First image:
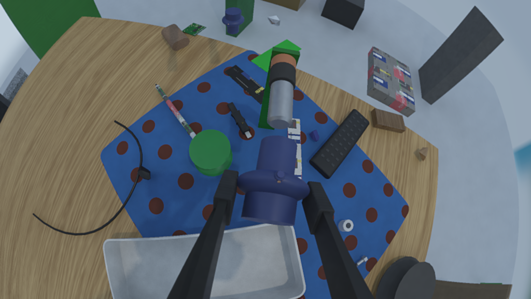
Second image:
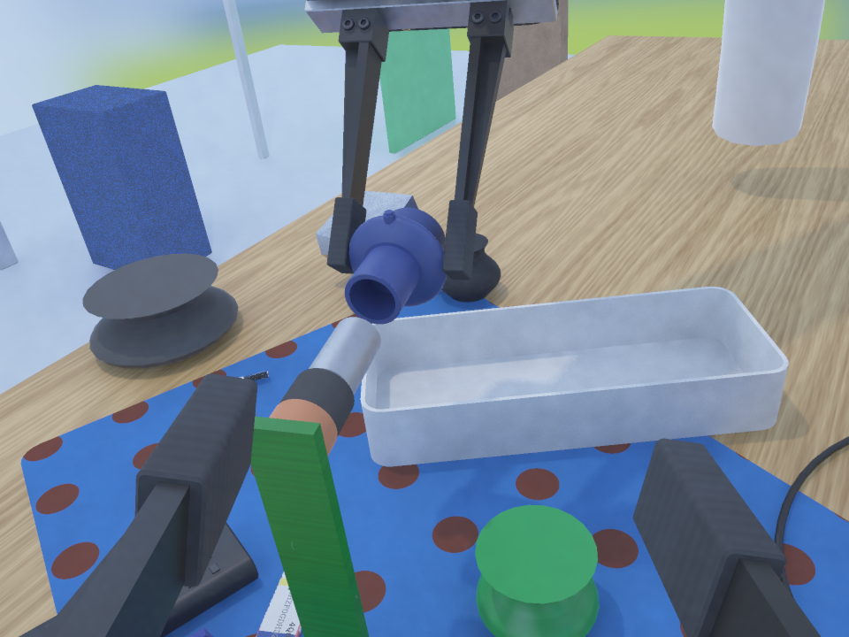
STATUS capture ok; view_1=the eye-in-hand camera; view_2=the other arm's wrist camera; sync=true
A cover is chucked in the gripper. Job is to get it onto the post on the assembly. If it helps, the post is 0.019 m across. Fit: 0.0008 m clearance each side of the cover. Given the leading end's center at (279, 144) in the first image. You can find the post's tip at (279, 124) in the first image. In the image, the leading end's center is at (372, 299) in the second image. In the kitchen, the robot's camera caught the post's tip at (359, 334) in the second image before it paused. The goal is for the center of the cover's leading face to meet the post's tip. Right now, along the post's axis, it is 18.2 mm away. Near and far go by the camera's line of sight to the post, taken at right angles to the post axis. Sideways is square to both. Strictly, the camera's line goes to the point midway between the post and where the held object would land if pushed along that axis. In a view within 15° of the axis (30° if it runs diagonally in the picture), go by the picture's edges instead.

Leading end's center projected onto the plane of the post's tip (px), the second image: (357, 323)
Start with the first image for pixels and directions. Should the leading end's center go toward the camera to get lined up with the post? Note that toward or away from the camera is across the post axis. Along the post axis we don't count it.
No
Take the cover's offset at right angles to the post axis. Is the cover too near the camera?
Yes
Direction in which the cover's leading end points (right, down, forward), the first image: [0.15, -0.90, 0.42]
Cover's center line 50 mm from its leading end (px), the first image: (268, 217)
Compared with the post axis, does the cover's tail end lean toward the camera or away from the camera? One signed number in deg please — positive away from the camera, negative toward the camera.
-3
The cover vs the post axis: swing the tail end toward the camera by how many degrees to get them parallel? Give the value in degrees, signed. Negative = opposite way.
-3
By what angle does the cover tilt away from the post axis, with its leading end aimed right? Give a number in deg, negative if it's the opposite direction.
3
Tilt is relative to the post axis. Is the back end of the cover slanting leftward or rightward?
It slants leftward.
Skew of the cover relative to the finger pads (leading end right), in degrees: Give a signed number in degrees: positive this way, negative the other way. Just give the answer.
2
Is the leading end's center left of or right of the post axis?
Right
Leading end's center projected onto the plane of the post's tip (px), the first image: (280, 121)
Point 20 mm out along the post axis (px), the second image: (375, 308)
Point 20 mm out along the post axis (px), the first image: (277, 149)
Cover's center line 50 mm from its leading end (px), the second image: (411, 241)
